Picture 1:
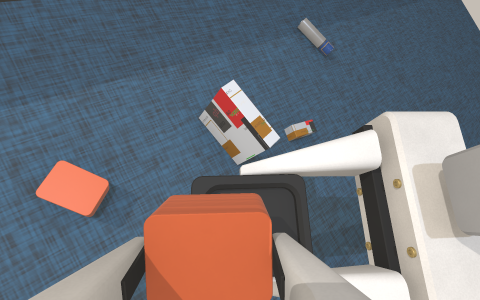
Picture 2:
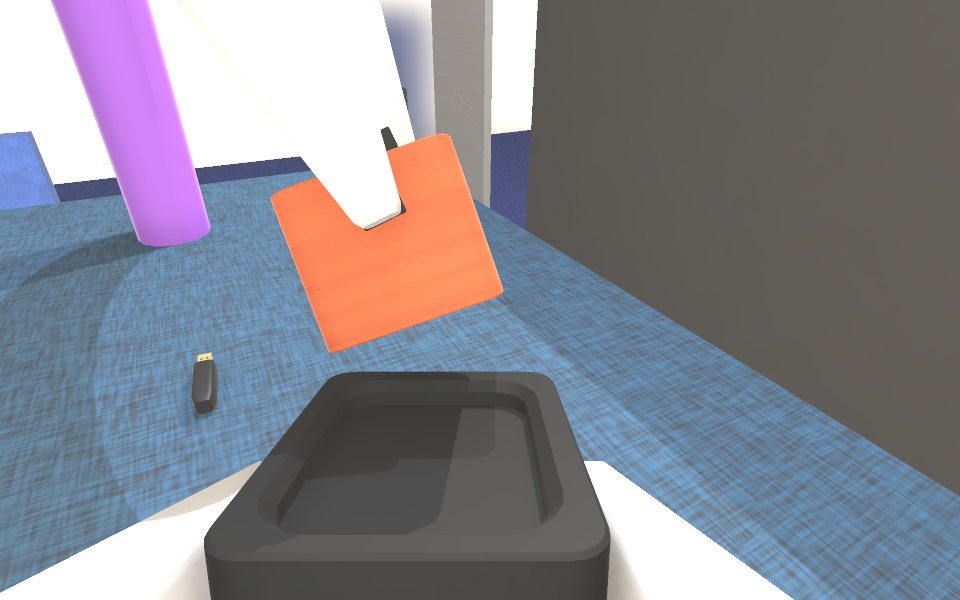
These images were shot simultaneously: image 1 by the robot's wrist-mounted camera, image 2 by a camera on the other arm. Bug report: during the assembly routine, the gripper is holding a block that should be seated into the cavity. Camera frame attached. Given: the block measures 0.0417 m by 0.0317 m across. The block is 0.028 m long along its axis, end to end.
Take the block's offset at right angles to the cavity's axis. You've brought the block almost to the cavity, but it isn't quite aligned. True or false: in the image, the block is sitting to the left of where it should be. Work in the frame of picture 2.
False
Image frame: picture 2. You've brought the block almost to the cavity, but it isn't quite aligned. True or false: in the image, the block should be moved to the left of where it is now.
True
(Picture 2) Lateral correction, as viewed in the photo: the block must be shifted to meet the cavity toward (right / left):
Left
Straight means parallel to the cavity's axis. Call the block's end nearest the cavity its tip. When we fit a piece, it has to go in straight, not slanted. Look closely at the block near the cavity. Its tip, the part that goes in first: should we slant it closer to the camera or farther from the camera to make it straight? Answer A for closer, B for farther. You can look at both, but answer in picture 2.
B
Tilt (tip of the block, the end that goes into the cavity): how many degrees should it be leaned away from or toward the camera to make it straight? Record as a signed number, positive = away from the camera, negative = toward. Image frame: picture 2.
9°
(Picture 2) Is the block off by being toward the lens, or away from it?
Away from the lens, 20.6 mm.
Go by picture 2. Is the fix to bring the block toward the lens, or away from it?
Toward the lens, 20.6 mm.
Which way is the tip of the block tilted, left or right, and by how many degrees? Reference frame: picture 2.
Right, 18 degrees
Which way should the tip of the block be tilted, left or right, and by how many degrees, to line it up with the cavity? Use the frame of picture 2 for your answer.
Left, 18 degrees
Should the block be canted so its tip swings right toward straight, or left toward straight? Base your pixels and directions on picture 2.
Left
